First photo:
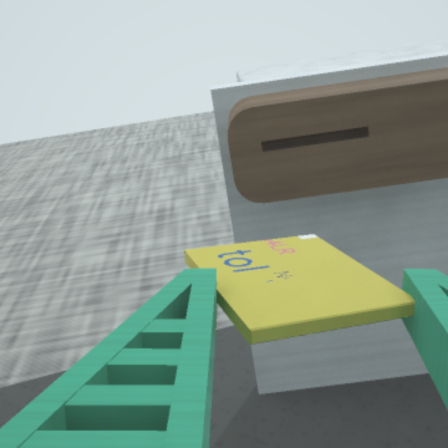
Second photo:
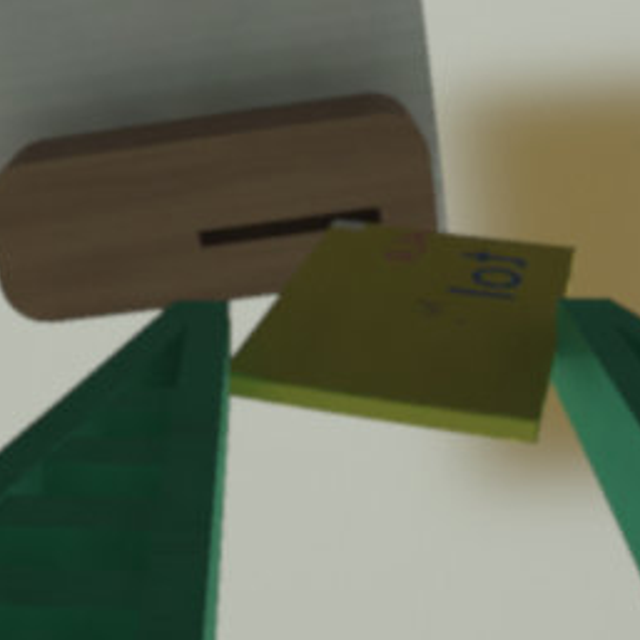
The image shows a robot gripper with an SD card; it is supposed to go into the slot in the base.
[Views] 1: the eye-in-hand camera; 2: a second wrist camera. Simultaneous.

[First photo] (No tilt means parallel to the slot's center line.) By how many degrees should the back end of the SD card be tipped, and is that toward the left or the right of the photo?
19°, toward the left.
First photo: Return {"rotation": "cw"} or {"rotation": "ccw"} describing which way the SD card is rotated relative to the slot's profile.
{"rotation": "cw"}
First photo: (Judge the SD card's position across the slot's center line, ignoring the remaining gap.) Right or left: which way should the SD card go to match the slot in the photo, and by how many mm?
Right, 17.6 mm
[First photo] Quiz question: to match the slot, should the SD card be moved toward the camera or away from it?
Toward it
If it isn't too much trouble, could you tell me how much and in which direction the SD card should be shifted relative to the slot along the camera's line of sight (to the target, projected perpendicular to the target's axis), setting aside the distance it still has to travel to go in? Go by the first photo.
5.8 mm toward the camera
